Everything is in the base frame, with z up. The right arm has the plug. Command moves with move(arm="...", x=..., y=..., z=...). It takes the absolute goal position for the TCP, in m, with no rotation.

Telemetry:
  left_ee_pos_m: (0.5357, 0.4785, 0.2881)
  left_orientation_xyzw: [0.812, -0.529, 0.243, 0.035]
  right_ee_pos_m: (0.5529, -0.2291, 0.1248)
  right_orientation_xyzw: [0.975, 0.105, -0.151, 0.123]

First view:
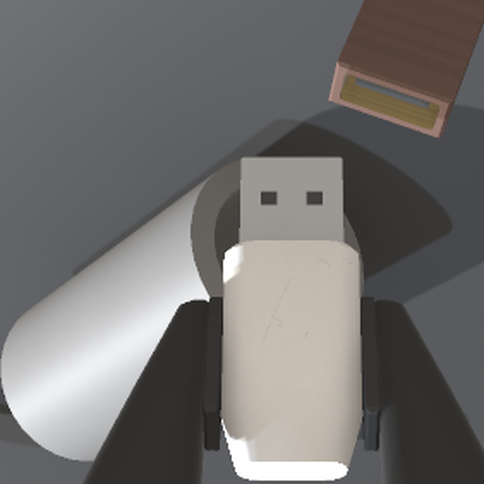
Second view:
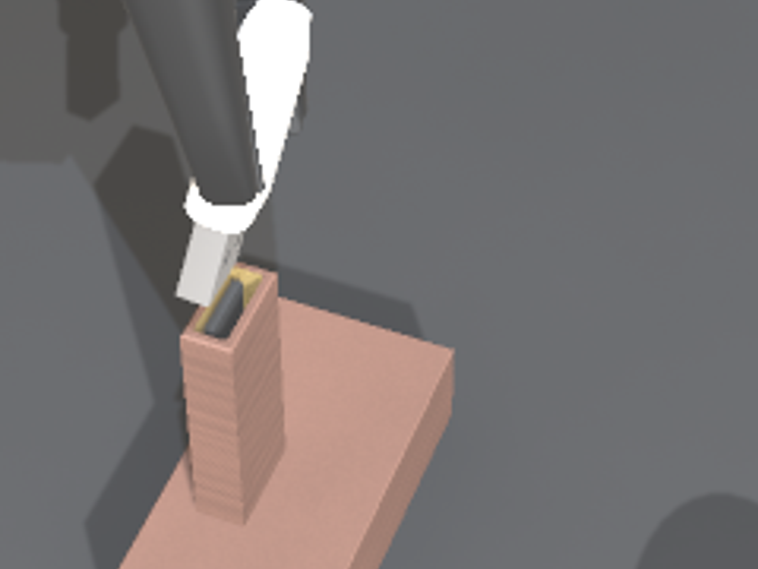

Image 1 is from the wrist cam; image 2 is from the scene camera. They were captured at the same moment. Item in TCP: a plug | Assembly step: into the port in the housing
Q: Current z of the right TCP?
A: 0.1248
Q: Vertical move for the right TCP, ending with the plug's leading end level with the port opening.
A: move(arm="right", x=0.5529, y=-0.2291, z=0.1113)
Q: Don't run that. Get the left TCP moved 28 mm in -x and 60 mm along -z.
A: move(arm="left", x=0.5077, y=0.4785, z=0.2281)
